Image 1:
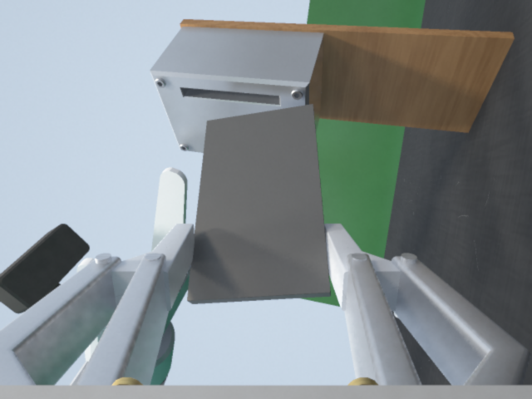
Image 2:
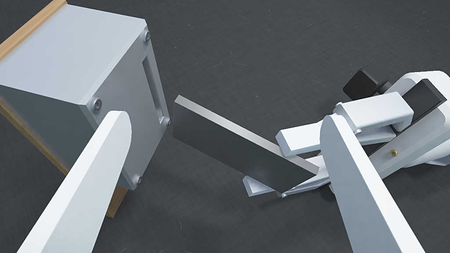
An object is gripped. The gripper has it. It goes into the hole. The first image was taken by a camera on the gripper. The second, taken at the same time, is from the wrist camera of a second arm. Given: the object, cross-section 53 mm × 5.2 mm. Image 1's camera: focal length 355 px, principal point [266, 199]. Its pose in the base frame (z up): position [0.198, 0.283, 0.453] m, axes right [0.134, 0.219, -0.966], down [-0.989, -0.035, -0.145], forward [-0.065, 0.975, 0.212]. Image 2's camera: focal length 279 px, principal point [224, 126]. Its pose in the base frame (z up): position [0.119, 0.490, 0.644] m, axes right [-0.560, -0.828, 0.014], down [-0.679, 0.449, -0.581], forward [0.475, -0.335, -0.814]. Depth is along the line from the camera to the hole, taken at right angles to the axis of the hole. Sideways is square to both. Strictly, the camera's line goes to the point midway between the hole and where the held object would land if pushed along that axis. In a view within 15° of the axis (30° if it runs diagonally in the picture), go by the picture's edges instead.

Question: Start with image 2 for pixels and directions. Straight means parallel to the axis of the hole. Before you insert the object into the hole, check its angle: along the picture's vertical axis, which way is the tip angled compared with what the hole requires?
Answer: Up
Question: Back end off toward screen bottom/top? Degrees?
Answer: Toward screen bottom, 14°
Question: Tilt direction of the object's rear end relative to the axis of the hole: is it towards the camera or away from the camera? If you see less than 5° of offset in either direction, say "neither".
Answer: away
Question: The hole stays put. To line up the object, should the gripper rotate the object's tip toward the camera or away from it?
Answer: Rotate the tip 7° away from the camera.
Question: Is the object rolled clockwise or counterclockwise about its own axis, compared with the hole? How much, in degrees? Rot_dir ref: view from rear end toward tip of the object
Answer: counterclockwise, 7°
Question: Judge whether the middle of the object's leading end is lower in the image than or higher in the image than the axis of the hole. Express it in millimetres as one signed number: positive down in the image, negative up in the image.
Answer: 12.1
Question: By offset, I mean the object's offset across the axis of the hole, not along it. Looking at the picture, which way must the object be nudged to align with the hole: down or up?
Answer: Up
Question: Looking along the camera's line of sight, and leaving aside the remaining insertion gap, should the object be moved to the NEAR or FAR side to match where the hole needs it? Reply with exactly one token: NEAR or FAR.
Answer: NEAR
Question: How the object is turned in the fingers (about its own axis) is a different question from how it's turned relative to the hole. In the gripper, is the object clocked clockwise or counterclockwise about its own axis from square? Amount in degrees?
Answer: counterclockwise, 12°
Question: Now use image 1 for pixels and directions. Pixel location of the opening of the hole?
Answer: [229, 96]
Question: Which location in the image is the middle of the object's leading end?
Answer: [259, 115]
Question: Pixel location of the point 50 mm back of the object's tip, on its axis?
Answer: [258, 204]
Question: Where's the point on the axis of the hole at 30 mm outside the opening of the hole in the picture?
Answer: [210, 136]
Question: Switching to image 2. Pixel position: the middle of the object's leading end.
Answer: [175, 118]
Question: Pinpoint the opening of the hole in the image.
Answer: [154, 93]
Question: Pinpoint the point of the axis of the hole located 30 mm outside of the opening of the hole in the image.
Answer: [201, 104]
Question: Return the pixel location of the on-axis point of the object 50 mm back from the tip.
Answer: [243, 153]
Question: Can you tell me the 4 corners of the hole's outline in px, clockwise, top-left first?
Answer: [147, 55], [163, 116], [160, 123], [142, 62]
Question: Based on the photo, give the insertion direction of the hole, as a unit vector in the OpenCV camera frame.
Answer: [-0.96, -0.24, 0.15]
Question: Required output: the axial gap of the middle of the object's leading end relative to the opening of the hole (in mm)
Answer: 11.1 mm
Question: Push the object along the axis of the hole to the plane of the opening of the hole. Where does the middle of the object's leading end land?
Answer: [159, 114]
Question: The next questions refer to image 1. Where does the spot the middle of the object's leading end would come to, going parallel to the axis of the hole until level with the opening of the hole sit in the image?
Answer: [265, 101]
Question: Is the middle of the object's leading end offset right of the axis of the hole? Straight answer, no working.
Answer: yes
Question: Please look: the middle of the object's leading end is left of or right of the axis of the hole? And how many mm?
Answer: right, 17.7 mm
